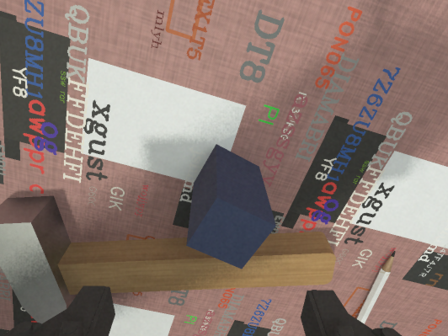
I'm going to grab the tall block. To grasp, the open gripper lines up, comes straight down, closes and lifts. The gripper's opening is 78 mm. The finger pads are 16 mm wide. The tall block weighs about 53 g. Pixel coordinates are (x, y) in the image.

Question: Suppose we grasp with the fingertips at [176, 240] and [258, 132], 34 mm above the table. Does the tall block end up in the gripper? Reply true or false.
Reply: true
